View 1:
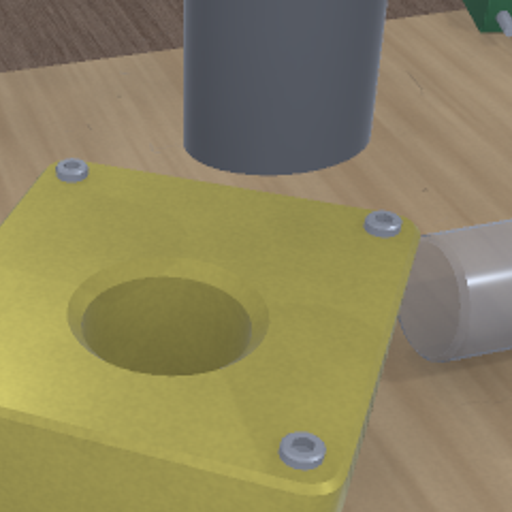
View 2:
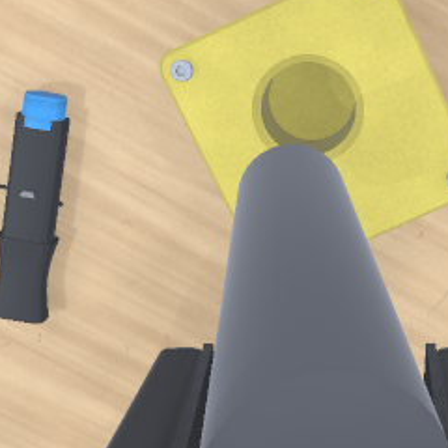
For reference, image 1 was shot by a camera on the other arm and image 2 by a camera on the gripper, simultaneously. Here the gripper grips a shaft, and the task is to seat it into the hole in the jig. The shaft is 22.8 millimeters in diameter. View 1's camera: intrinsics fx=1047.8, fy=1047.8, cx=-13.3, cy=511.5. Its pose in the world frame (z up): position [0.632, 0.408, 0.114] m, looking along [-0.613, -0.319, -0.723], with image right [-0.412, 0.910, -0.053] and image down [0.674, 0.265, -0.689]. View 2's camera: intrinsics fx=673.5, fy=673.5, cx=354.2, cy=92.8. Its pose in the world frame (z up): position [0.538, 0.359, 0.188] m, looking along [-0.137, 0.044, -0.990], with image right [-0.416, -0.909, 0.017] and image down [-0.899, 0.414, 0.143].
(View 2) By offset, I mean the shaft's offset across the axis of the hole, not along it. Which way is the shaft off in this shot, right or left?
It's off to the left.

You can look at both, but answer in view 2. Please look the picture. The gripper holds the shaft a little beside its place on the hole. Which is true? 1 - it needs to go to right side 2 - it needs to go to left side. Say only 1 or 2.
1

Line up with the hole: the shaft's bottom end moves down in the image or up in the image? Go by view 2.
Up

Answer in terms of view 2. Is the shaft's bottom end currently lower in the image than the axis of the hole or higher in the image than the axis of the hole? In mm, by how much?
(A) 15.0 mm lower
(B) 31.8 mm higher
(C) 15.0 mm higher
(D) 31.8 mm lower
A

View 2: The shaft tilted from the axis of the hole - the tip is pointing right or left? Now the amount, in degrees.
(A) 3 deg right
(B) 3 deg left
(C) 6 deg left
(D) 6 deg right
C

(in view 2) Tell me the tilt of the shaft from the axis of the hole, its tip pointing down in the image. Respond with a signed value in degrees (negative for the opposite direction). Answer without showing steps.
0
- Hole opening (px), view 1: (167, 312)
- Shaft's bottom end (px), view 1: (275, 136)
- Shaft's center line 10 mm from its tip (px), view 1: (280, 54)
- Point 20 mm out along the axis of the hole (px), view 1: (178, 176)
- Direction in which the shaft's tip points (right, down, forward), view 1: [0.12, 0.75, 0.66]
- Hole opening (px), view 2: (308, 110)
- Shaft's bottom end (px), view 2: (291, 196)
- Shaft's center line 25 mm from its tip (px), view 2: (296, 238)
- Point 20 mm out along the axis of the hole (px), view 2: (303, 126)
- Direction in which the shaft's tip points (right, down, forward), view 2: [-0.13, -0.15, 0.98]
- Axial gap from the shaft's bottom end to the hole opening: 20.5 mm
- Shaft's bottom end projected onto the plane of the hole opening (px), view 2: (298, 171)
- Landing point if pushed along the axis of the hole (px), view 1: (253, 275)

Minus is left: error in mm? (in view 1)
11.0 mm

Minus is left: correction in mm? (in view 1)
-11.0 mm

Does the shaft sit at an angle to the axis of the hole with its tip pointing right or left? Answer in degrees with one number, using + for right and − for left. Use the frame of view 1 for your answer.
5

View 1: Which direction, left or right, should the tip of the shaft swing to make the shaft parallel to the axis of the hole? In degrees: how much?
5 deg left
